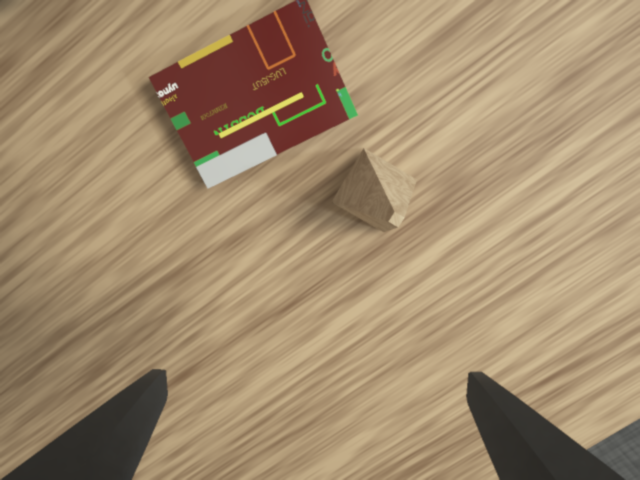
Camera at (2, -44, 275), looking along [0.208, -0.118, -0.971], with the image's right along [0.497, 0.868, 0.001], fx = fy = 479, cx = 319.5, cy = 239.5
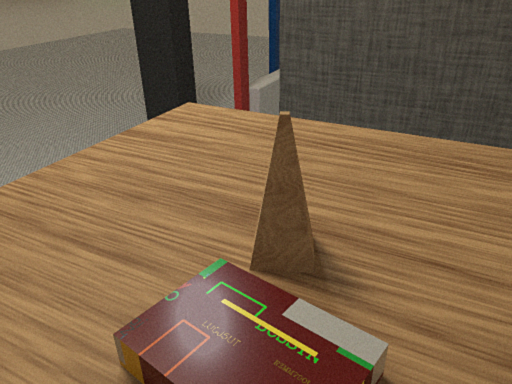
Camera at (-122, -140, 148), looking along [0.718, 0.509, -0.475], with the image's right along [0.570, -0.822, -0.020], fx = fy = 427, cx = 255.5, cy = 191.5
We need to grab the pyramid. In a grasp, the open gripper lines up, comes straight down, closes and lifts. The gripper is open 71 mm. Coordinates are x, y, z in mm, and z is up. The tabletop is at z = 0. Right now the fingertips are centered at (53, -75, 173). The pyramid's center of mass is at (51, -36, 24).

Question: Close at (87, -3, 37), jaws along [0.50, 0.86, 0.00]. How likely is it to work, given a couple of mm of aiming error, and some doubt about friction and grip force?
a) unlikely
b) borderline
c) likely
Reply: a
